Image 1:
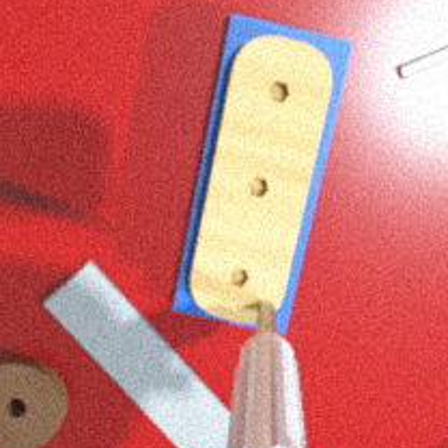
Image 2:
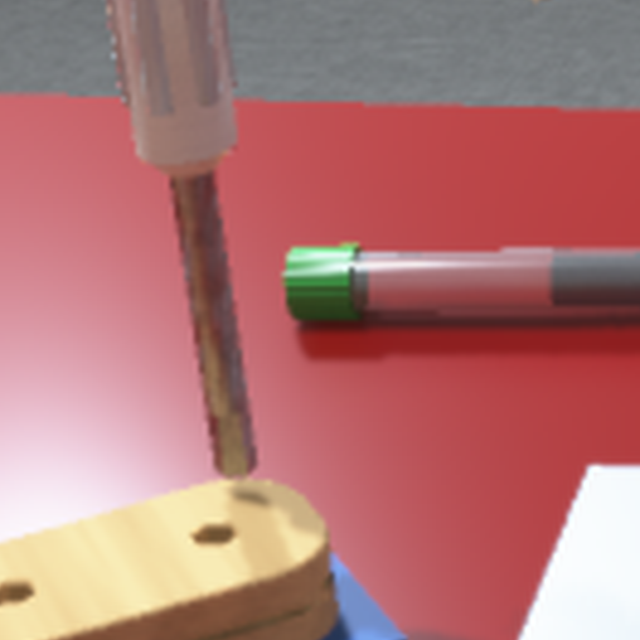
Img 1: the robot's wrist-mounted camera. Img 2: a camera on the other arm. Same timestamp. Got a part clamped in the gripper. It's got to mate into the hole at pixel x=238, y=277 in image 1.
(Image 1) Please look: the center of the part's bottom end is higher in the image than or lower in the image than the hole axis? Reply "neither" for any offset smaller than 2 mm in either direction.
lower
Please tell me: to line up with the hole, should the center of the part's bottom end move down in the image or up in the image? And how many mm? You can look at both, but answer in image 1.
up, 9.5 mm
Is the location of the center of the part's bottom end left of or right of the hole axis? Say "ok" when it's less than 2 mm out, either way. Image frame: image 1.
right
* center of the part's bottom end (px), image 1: [266, 309]
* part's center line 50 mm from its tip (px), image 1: [266, 361]
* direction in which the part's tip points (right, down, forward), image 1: [-0.01, -0.23, 0.97]
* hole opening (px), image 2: [214, 534]
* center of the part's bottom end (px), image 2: [237, 470]
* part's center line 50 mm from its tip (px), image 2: [185, 130]
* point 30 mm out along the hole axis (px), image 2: [182, 332]
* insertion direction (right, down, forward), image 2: [0.16, 0.89, 0.42]
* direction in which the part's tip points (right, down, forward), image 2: [0.16, 0.89, 0.42]
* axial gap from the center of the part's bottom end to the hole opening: 2.7 mm
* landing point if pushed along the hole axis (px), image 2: [239, 487]
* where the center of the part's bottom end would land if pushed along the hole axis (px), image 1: [266, 307]
